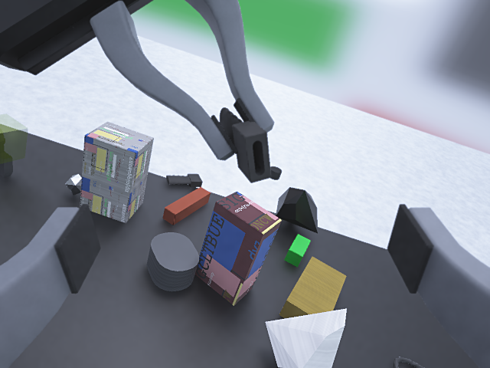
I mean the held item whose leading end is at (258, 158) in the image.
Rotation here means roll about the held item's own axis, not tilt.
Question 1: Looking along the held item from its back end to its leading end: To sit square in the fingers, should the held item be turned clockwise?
yes

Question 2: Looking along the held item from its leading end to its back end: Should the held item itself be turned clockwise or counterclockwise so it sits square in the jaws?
counterclockwise
